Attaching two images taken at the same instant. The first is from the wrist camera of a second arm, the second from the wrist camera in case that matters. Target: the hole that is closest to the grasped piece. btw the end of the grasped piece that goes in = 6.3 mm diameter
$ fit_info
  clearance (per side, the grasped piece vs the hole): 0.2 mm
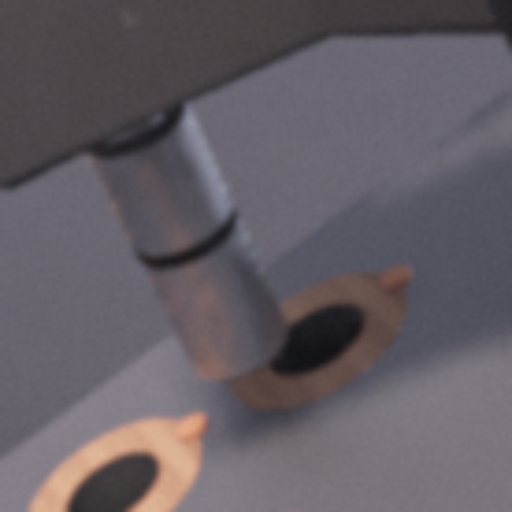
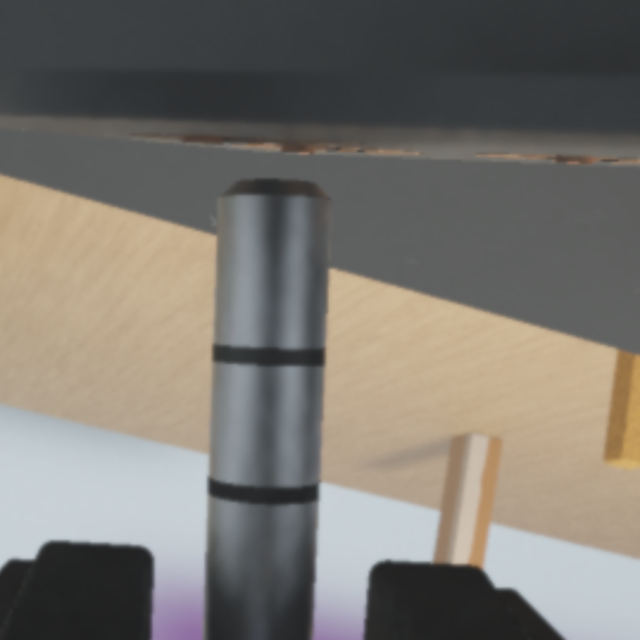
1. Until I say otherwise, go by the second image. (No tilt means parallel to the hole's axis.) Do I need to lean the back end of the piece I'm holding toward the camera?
No.
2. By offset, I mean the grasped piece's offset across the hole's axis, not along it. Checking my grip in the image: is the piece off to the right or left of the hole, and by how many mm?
Right, 1.7 mm
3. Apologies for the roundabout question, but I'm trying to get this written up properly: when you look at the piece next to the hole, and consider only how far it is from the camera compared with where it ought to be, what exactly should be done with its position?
Move it closer to the camera
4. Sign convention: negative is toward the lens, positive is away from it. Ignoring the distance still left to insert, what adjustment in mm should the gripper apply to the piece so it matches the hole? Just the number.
-4.0
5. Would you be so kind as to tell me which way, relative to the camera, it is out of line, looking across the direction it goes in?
Away from the camera
